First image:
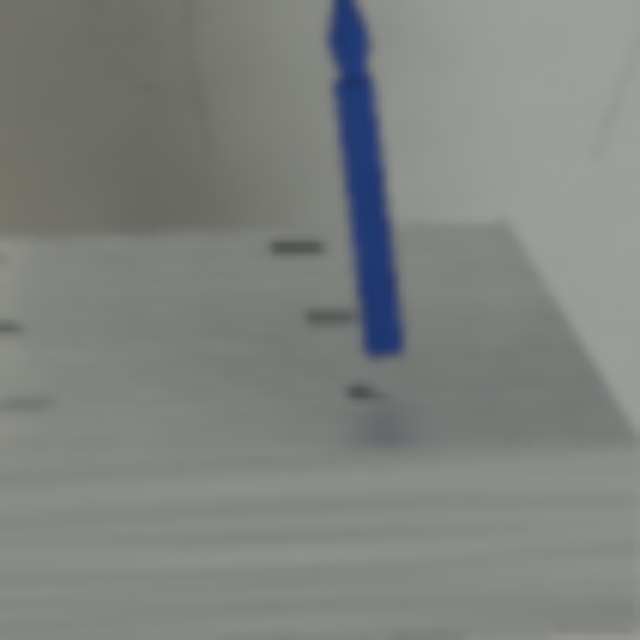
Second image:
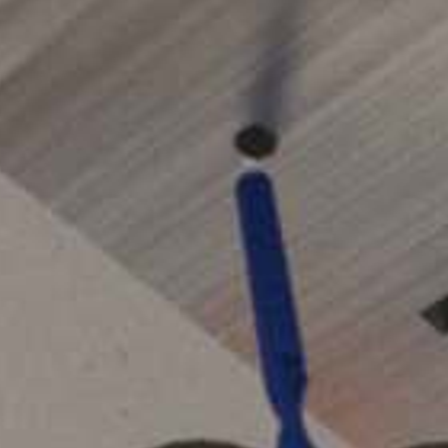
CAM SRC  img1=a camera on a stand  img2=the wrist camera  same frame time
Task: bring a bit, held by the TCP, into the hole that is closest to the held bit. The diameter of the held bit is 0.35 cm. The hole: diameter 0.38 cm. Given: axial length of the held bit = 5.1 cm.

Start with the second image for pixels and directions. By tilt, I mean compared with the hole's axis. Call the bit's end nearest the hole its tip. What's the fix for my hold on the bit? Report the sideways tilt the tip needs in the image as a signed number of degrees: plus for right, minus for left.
8°
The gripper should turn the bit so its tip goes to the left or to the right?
So the tip goes to the right.
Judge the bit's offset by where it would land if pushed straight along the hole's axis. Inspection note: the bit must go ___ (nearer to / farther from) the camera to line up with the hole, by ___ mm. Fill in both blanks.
Nearer to, 2.3 mm
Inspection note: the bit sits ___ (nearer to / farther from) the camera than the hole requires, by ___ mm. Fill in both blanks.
Farther from, 2.3 mm
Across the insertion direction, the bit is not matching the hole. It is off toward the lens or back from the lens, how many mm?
Back from the lens, 2.3 mm.
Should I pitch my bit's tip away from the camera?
No.
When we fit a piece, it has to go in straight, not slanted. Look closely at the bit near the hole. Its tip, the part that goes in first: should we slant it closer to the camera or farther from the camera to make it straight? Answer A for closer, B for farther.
A
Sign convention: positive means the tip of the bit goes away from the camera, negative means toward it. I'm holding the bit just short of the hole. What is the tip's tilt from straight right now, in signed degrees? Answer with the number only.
2
